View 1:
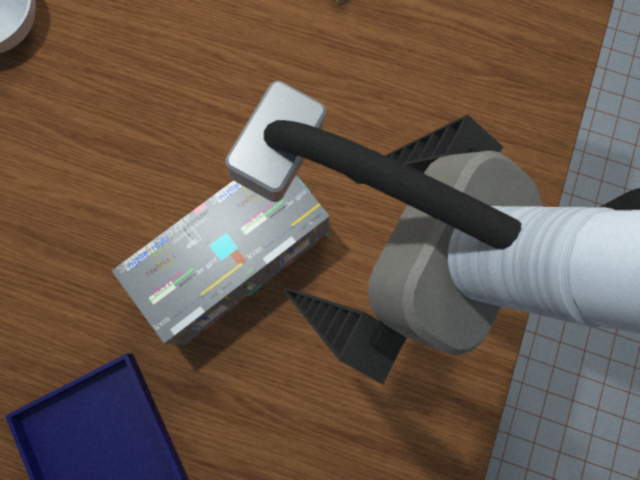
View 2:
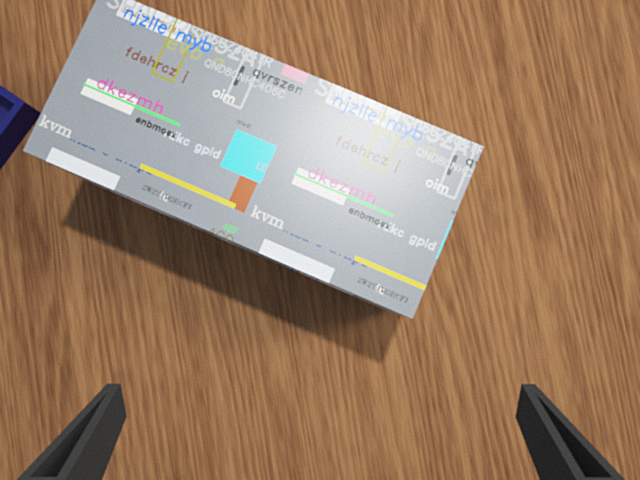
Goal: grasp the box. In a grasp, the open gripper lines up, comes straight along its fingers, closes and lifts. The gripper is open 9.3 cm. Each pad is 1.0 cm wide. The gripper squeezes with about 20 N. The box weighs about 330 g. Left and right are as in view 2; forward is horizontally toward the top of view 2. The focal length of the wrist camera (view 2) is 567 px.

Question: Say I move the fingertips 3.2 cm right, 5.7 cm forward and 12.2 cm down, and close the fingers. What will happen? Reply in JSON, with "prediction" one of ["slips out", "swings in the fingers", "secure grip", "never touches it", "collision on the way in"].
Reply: {"prediction": "collision on the way in"}

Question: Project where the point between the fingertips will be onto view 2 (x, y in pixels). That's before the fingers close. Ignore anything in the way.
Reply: [389, 223]

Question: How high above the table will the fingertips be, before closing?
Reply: 7.4 cm
